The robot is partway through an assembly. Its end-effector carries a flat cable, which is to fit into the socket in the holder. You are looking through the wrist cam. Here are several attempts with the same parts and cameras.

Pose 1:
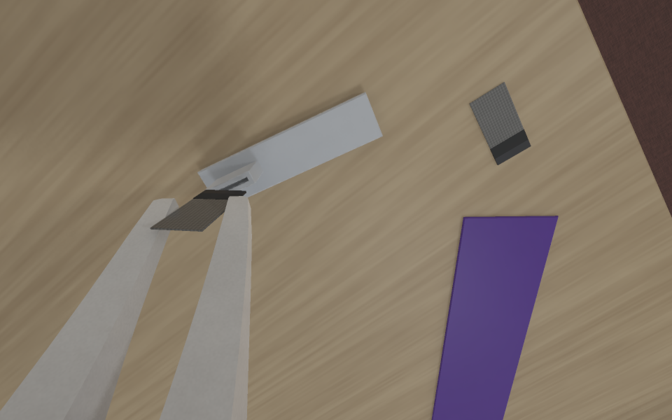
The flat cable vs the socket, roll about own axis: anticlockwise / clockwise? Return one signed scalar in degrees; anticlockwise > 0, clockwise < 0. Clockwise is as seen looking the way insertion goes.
-23

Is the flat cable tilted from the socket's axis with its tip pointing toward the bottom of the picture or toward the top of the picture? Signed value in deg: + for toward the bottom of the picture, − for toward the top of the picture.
-2

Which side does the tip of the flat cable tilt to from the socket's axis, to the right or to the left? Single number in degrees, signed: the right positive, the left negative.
10

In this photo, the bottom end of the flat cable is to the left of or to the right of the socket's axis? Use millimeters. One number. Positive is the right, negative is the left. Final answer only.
0

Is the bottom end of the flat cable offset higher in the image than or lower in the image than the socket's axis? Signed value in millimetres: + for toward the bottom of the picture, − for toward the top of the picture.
0

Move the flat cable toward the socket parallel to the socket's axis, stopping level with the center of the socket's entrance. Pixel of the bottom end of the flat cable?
x=228, y=188

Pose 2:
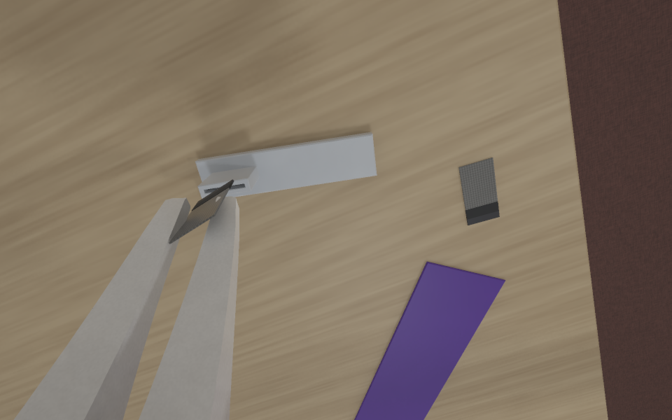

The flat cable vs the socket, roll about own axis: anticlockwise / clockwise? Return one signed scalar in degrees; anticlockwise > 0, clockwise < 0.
22

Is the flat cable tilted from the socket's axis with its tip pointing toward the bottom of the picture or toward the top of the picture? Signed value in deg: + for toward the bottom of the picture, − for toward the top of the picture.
0

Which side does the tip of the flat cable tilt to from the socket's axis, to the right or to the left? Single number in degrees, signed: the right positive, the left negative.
-5

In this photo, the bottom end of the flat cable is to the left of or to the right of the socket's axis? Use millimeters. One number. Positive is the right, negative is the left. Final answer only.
0

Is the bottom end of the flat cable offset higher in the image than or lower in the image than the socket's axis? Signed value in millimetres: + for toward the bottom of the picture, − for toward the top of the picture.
-2

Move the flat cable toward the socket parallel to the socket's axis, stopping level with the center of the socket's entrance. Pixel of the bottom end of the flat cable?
x=222, y=183

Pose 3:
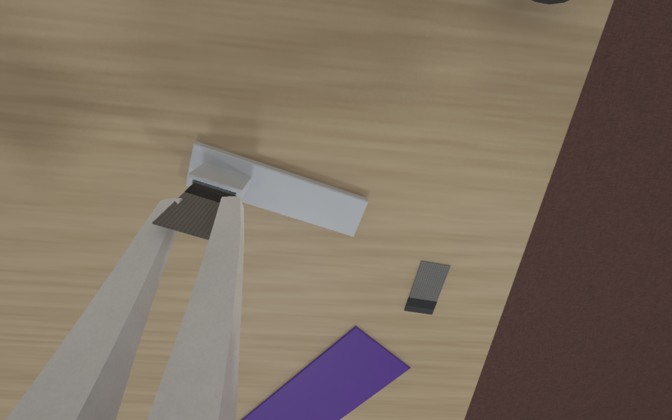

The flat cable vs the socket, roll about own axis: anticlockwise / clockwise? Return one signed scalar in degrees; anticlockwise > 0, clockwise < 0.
-1

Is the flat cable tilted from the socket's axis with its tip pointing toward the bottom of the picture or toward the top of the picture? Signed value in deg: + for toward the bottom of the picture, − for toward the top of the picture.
-3

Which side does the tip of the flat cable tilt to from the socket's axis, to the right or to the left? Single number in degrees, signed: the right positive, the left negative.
0

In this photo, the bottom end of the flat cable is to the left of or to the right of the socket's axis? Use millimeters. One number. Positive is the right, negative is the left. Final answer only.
2

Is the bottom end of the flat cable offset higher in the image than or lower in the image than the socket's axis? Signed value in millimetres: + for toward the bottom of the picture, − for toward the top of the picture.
0

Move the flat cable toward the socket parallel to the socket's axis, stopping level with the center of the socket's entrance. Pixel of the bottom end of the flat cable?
x=218, y=187

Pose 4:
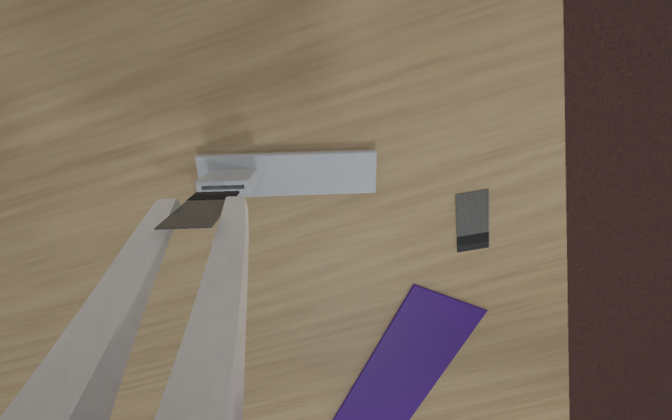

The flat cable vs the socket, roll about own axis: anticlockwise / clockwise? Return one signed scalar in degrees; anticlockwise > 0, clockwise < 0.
0

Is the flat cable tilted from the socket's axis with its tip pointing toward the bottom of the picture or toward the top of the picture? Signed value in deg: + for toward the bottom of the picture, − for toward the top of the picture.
0

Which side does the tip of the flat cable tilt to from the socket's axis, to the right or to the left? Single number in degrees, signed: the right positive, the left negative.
0

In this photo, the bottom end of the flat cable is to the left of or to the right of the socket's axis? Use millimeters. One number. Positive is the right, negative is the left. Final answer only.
0

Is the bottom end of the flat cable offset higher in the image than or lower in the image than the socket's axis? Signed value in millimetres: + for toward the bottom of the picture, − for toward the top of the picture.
0

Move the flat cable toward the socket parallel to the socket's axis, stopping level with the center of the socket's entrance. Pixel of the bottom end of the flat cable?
x=222, y=187

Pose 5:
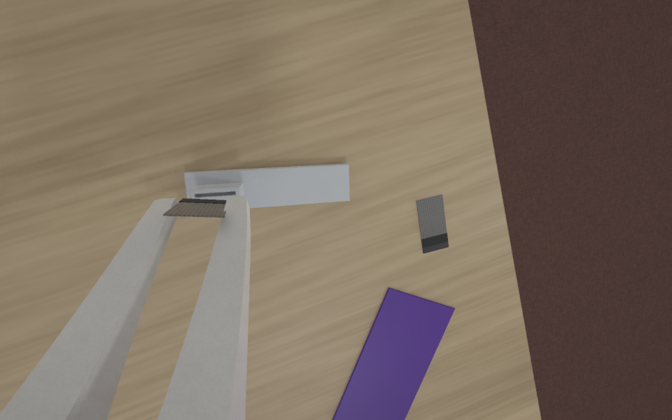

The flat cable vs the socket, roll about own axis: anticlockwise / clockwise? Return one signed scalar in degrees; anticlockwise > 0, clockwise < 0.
-8

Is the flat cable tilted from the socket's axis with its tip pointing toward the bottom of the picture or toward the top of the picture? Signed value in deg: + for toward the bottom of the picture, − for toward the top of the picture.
1

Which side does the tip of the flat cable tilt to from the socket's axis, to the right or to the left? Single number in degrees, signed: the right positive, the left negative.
-5

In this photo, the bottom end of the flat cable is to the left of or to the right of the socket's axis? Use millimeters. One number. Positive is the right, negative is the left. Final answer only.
0

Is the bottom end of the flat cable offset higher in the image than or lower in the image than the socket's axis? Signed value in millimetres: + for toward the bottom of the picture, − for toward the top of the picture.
0

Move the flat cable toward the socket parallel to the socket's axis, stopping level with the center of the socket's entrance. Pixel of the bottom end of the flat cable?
x=214, y=193
